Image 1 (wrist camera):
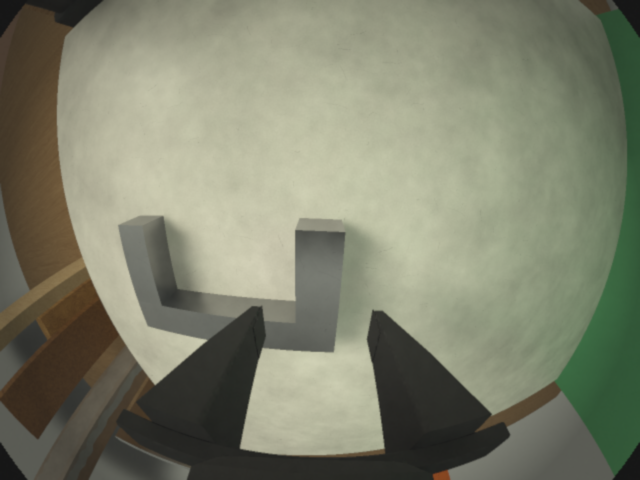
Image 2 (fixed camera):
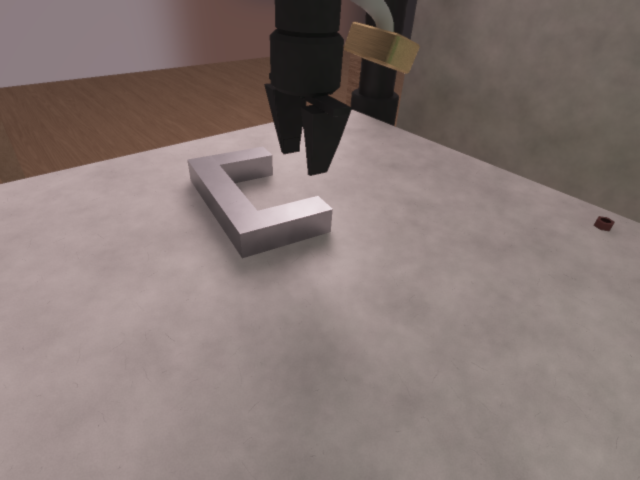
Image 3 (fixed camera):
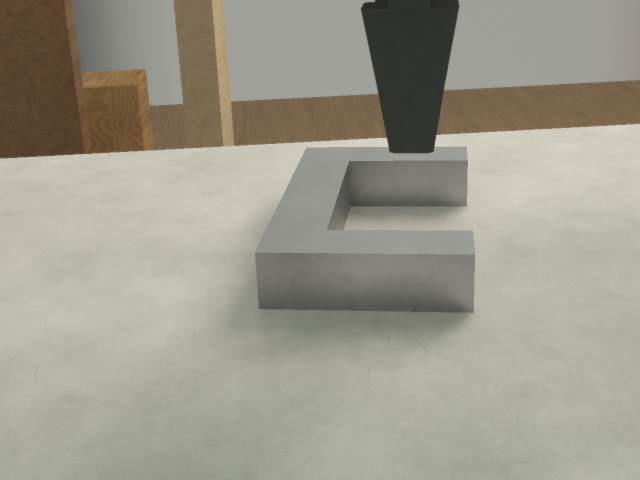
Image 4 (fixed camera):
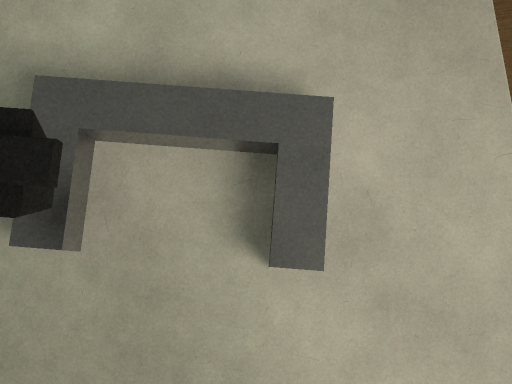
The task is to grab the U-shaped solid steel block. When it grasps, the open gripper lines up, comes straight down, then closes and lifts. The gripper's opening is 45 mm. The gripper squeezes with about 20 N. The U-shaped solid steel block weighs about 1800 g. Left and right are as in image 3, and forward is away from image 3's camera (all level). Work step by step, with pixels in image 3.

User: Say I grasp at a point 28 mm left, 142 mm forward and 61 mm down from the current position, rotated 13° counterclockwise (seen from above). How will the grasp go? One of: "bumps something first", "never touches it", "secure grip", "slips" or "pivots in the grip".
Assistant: Open fingertips: (337, 164) and (348, 187)
Their height above the table: 14 mm
Way in: a finger hits the U-shaped solid steel block at (347, 165).
Answer: bumps something first
